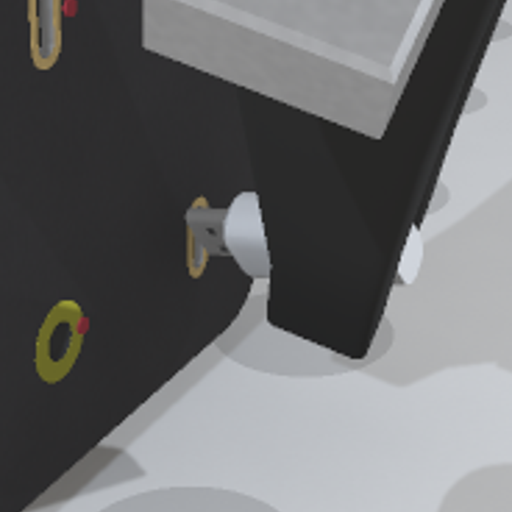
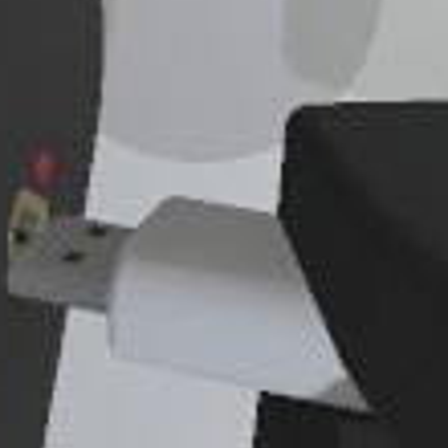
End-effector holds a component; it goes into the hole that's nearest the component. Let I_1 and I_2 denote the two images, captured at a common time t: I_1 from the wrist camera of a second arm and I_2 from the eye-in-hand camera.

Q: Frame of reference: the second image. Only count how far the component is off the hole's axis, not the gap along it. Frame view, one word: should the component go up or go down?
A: up

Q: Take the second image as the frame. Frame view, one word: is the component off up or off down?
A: down

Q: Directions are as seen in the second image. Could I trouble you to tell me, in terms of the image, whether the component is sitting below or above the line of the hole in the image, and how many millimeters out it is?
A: Below, 1.0 mm

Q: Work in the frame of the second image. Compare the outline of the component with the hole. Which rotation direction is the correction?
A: Clockwise

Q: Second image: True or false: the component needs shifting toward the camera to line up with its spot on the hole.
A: False

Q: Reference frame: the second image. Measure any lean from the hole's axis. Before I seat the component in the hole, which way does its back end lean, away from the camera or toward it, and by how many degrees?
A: Toward the camera, by 9.6 degrees.

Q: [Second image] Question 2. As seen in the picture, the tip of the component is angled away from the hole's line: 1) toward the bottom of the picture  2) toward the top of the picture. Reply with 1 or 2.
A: 2

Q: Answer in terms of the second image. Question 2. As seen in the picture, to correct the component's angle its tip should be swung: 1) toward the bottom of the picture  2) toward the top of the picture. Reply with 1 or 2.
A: 1
